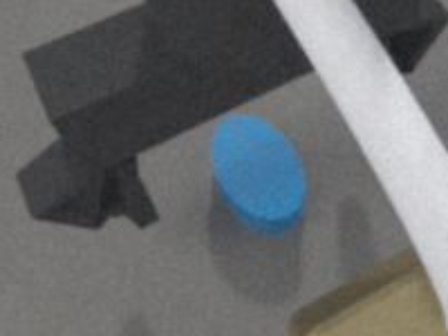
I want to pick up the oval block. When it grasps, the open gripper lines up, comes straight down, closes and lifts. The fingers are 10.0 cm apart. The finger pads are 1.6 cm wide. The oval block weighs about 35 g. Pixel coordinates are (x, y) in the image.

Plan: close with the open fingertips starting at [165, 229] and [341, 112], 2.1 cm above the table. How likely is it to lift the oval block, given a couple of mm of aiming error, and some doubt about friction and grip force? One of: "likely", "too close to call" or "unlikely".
too close to call
